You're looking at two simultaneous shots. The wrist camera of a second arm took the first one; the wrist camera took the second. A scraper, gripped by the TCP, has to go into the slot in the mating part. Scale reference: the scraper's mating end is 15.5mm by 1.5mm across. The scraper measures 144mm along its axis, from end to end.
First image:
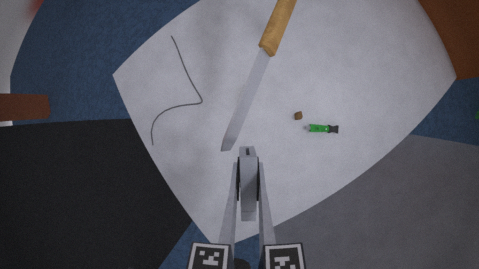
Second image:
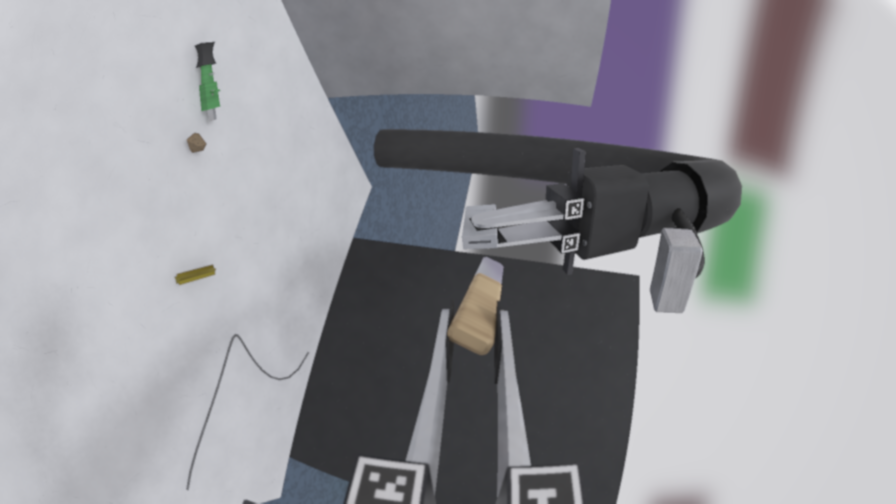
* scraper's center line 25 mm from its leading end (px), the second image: (491, 267)
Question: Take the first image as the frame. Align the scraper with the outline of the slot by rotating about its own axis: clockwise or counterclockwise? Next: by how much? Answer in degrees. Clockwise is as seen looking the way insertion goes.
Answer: 28 degrees counterclockwise
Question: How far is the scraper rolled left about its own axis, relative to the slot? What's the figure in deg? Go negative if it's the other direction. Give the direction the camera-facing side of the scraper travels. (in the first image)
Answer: +28
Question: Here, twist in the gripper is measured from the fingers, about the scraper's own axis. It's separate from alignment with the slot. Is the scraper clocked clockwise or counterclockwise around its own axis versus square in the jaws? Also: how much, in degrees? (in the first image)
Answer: 25 degrees clockwise
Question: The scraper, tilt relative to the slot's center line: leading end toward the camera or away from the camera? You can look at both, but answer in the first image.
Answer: toward
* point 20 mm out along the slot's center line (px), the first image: (247, 122)
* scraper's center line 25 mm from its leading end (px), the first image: (240, 114)
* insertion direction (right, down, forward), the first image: [0.03, 0.97, 0.22]
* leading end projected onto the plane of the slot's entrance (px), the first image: (225, 156)
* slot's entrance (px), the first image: (247, 151)
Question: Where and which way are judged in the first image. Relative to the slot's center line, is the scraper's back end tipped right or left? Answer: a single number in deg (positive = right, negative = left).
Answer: +24
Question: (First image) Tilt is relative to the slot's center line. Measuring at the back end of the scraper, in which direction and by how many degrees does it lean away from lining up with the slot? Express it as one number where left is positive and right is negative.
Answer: -24°
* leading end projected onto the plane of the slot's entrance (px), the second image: (493, 258)
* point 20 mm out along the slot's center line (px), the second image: (478, 257)
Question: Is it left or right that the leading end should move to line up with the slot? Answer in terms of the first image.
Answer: right
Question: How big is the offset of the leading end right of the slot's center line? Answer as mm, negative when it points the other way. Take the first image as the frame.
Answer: -14.6
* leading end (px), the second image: (493, 261)
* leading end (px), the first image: (225, 150)
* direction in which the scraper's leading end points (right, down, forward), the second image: [0.20, -0.15, 0.97]
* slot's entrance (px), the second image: (479, 242)
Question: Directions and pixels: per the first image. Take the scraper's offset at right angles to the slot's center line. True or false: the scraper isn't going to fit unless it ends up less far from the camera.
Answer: False
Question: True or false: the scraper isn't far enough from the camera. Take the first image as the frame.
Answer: True
